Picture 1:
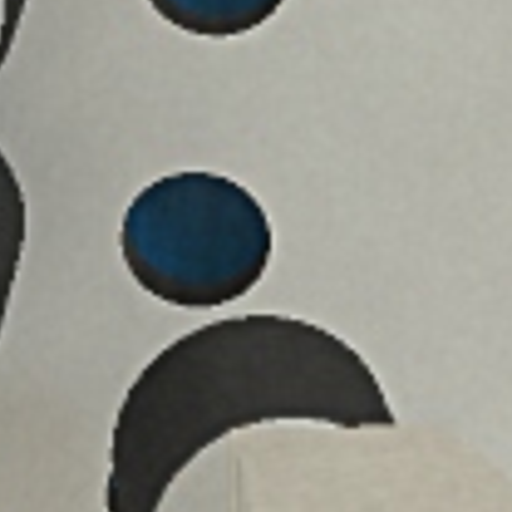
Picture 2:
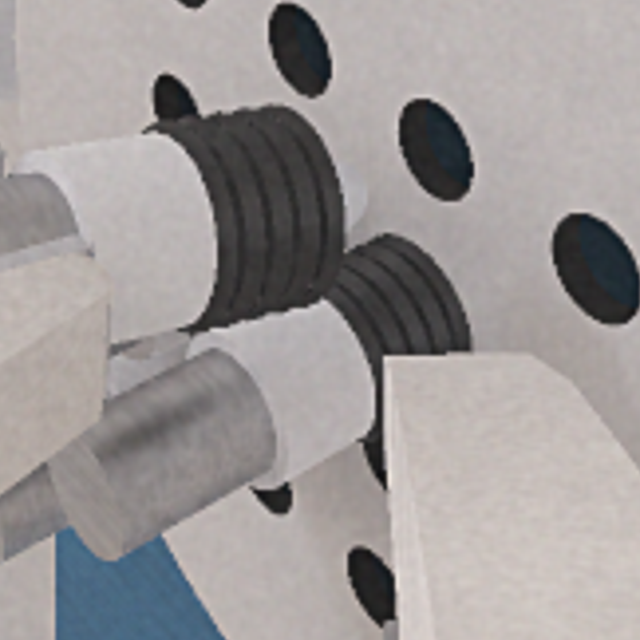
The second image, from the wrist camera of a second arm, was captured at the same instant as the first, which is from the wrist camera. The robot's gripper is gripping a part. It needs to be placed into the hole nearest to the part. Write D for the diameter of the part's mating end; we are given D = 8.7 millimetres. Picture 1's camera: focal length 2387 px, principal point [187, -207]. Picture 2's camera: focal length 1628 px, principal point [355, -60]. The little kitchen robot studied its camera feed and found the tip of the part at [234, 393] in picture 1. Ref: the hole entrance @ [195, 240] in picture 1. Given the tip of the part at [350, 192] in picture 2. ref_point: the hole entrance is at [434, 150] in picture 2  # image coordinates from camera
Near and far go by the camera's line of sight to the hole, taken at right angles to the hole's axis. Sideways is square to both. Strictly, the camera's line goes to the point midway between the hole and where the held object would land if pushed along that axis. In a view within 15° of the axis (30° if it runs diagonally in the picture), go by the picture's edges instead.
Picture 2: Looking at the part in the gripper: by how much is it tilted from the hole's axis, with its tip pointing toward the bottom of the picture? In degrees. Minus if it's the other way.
+11
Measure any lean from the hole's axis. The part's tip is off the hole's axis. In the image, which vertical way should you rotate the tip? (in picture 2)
Up
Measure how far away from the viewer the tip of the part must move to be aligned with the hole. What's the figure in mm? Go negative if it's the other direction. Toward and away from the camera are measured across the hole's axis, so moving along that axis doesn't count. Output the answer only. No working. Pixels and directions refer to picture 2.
+4.6
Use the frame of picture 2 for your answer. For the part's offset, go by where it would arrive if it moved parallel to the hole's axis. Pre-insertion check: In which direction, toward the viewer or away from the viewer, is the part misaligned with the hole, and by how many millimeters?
Toward the viewer, 4.6 mm
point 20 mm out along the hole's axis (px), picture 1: [177, 404]
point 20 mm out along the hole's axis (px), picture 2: [255, 234]
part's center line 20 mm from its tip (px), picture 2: [137, 234]
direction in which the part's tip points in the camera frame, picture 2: [0.79, -0.06, 0.61]
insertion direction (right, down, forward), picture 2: [0.76, -0.26, 0.60]
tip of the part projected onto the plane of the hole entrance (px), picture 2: [464, 139]
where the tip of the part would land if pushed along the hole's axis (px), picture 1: [242, 289]
